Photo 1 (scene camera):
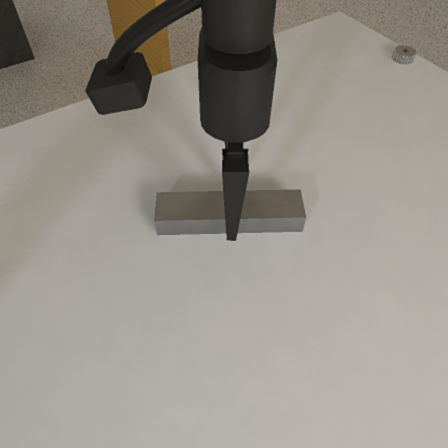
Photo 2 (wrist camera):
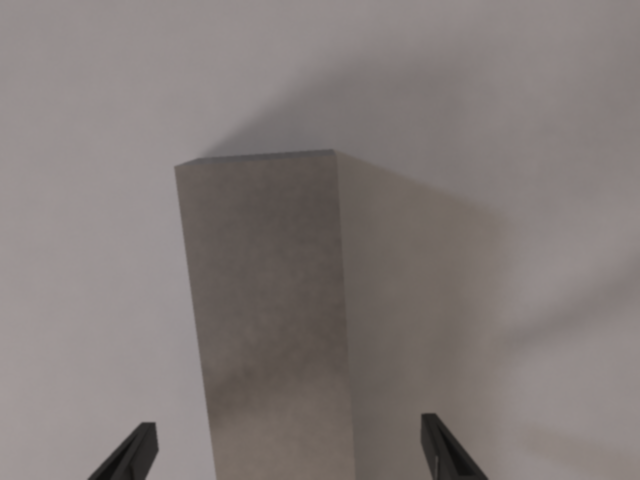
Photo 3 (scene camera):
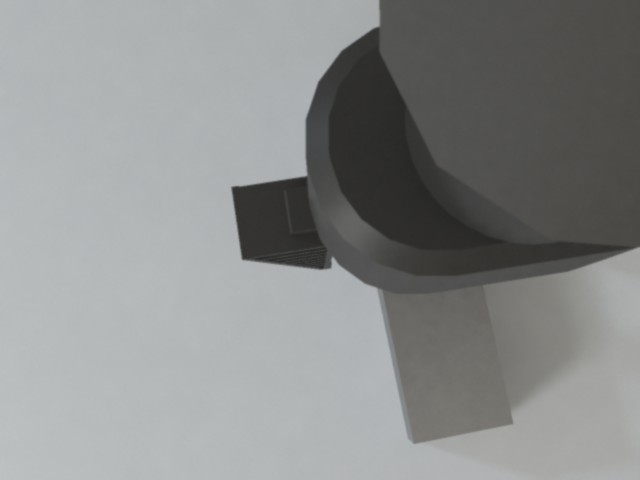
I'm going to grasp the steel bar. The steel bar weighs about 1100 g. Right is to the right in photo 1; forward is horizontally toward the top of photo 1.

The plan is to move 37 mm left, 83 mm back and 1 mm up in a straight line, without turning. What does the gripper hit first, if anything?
The steel bar
